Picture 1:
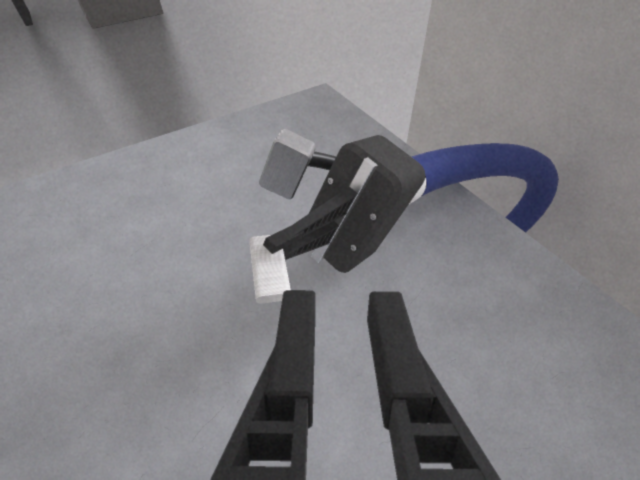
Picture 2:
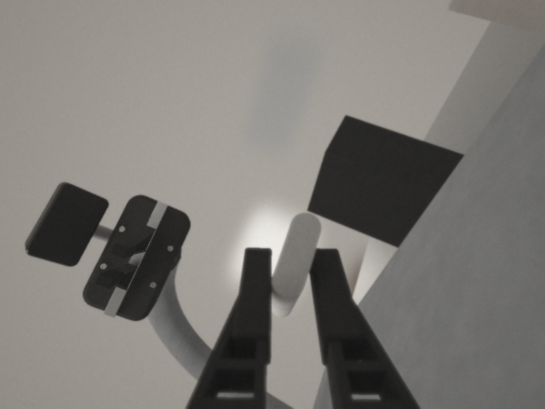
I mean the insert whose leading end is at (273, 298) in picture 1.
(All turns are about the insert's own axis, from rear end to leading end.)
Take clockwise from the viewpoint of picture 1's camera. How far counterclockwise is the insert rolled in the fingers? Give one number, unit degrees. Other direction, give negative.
18.4
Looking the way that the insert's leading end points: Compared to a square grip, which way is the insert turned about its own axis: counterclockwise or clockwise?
clockwise
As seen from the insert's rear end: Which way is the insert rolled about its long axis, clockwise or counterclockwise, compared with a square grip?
clockwise
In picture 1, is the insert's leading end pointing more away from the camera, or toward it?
toward
